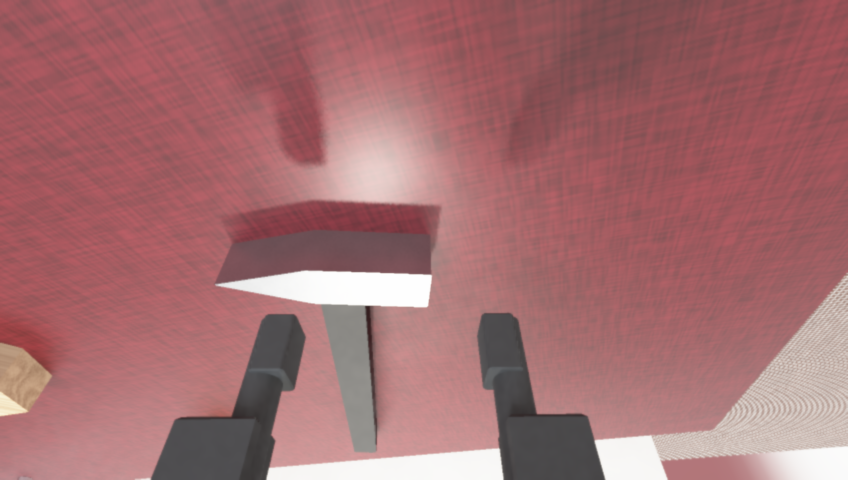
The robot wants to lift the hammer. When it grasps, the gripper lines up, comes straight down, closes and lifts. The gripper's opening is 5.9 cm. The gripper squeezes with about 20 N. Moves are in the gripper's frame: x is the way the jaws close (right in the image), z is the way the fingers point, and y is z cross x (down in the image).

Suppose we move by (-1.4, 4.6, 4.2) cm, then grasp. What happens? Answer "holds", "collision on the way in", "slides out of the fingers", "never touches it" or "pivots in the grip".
holds
